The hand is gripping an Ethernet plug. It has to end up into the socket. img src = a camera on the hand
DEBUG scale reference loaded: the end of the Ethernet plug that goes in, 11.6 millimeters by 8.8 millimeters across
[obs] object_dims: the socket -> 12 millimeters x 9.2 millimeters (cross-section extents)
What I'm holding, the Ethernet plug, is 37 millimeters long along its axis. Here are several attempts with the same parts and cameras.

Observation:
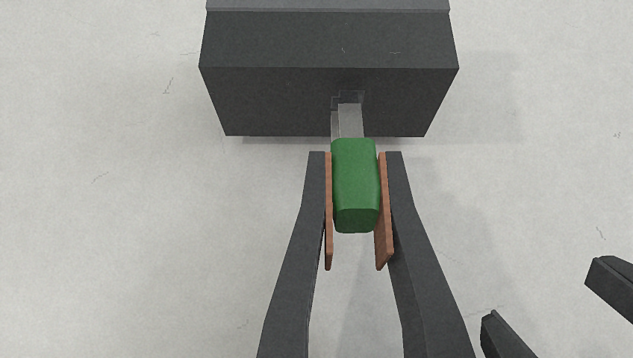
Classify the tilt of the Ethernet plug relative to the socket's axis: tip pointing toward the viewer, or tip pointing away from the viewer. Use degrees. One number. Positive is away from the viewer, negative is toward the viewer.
8
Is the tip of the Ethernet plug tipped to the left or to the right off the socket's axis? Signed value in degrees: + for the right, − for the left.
-1
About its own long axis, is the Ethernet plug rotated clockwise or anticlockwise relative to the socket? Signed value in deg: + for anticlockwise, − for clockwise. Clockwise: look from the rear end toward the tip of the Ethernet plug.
1
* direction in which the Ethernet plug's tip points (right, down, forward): [-0.01, -0.84, 0.54]

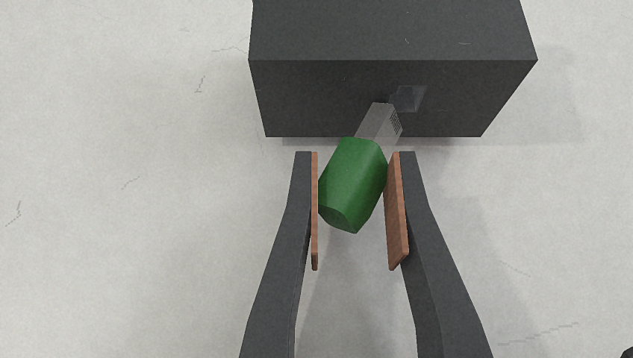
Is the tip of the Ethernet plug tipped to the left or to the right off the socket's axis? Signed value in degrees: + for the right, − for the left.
27
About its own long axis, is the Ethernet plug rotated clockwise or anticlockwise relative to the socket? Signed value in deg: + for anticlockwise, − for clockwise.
27
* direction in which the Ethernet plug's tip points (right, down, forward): [0.46, -0.81, 0.35]

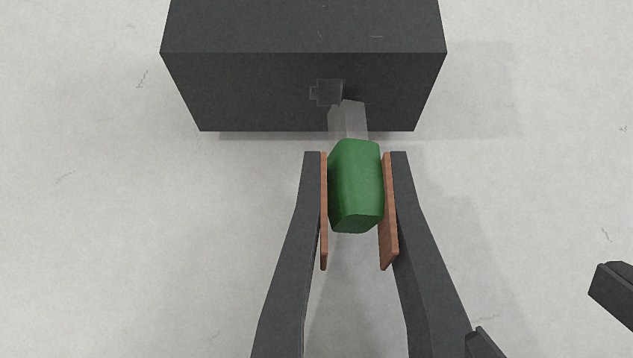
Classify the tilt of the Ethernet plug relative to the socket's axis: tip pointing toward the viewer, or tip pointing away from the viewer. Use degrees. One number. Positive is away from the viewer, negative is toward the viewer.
1
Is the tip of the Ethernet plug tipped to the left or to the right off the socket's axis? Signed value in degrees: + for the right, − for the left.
-2
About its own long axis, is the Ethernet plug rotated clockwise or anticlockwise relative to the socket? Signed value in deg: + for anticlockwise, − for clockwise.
-17
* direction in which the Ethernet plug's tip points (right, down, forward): [-0.04, -0.89, 0.44]

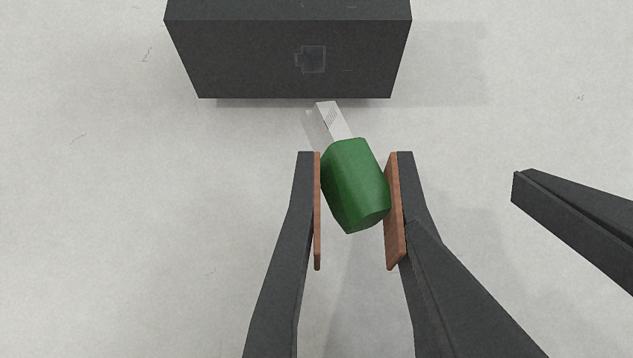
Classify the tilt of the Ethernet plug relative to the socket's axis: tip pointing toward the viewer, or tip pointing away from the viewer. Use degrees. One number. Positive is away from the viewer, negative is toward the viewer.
-2
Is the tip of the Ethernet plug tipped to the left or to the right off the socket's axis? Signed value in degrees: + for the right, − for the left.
-22
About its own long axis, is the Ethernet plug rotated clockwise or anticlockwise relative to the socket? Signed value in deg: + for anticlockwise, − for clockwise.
-21
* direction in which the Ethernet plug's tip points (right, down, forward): [-0.38, -0.85, 0.36]

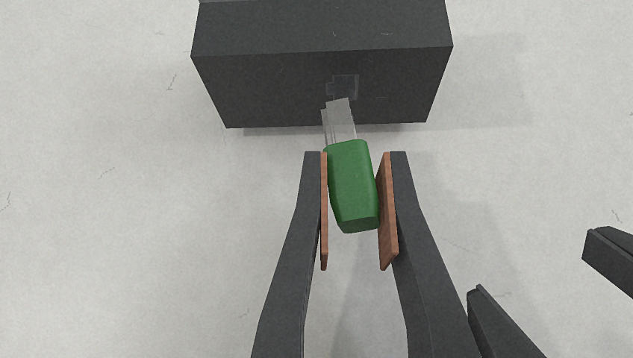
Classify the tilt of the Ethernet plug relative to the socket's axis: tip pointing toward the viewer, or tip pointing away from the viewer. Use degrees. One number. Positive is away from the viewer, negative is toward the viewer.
-3
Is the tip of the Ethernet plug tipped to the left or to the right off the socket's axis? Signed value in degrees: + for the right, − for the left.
-7
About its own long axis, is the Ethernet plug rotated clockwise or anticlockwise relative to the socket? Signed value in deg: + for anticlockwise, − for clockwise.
10
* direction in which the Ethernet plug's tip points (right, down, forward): [-0.12, -0.92, 0.38]

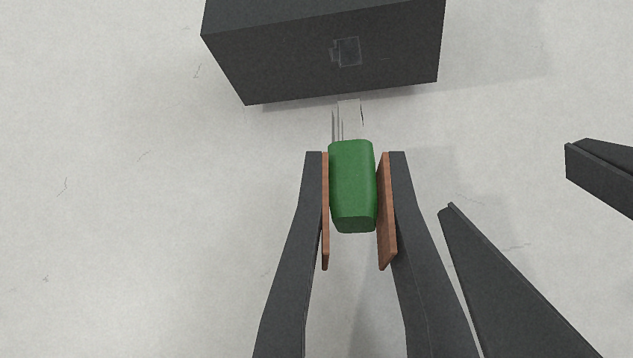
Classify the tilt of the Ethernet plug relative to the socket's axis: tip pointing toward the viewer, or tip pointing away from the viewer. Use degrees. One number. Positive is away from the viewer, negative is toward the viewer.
0
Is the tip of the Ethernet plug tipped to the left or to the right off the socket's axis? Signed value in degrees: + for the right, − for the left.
0
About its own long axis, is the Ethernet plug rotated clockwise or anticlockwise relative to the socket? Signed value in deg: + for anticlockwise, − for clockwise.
0
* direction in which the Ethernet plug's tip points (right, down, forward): [0.01, -0.91, 0.42]

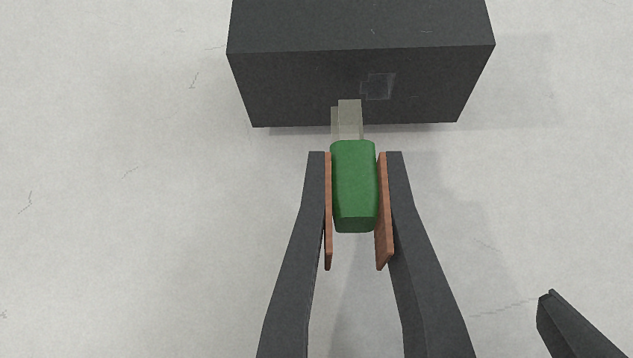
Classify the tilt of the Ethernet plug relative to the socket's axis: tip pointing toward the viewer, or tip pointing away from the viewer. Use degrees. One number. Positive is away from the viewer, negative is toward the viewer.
-1
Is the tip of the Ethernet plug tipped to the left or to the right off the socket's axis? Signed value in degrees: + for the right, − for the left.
-1
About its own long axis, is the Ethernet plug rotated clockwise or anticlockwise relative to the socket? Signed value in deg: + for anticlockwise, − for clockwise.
-1
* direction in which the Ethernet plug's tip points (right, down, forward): [-0.02, -0.91, 0.41]

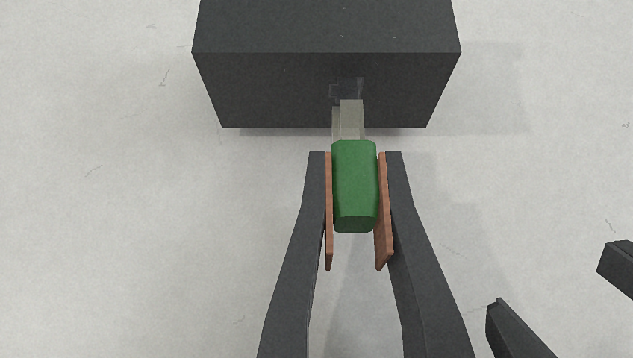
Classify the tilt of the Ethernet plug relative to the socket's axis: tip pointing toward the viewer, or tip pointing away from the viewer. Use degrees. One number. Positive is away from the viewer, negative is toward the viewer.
0
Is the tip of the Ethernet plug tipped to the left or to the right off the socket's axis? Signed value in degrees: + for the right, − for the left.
0
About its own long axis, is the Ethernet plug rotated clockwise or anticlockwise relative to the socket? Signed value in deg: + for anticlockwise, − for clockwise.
0
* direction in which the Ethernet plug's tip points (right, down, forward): [0.00, -0.91, 0.42]
